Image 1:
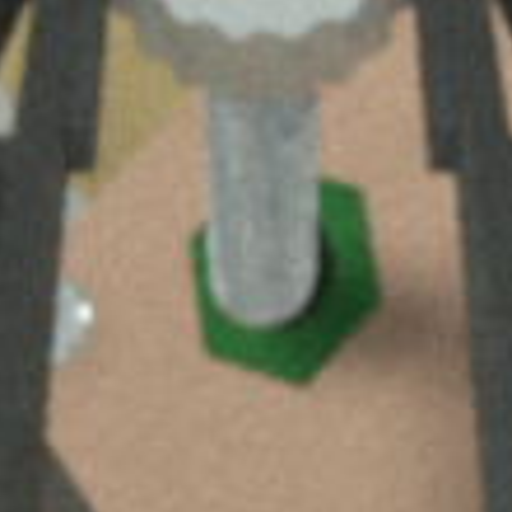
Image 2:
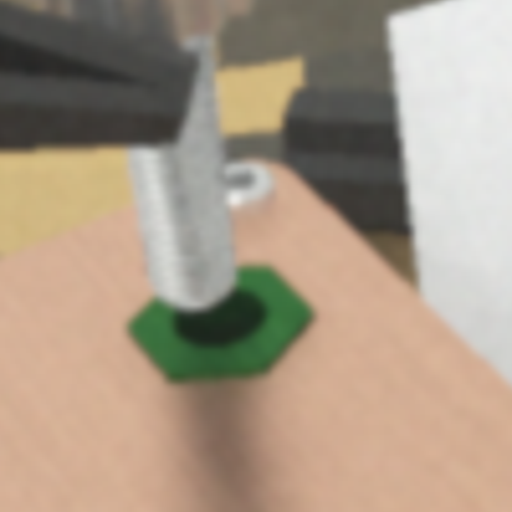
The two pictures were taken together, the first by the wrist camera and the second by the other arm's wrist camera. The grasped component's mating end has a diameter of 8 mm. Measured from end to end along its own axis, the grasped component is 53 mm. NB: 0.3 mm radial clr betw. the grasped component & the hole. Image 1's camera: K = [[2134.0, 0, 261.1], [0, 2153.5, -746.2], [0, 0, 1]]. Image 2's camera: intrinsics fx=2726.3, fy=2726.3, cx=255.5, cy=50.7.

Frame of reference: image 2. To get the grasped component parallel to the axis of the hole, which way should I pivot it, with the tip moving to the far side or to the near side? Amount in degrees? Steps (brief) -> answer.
If it were straight, the grasped component would be seen about 53° from end-on
It's seen about 32° from end-on
Its back end leans 53 - 32 = 21° to the near side, so its tip points to the far side
Final answer: Near side, 21°
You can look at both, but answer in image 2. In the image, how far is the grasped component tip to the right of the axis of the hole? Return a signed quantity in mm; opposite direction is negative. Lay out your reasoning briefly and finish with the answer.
Tip at (192, 272), hole at (219, 317)
Gap along the axis ≈ 5.1 mm
Pushed straight in, it lands at (200, 317)
Its miss has a component of 18.9 px left
Scale that way ≈ 11.43 px/mm
Offset = 18.9 / 11.43 = 1.7 mm
Final answer: -1.7
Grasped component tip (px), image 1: (261, 274)
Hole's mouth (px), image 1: (281, 268)
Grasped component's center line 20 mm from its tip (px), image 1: (261, 148)
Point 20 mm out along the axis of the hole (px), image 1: (187, 191)
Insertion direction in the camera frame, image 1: [0.34, 0.61, 0.72]
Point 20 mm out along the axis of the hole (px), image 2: (187, 129)
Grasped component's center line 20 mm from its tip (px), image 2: (174, 141)
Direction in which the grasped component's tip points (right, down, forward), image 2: [0.05, 0.59, 0.80]
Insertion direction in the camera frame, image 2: [0.13, 0.83, 0.54]
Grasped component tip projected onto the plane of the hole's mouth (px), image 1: (283, 292)
